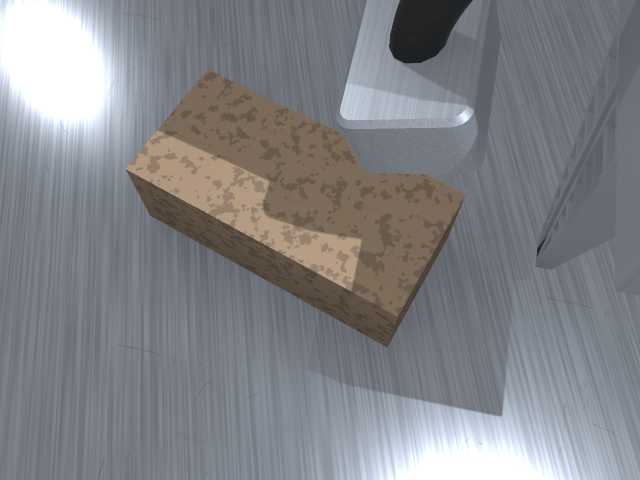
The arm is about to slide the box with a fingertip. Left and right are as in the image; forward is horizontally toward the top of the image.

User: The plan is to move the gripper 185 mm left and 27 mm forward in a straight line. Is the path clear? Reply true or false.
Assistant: false
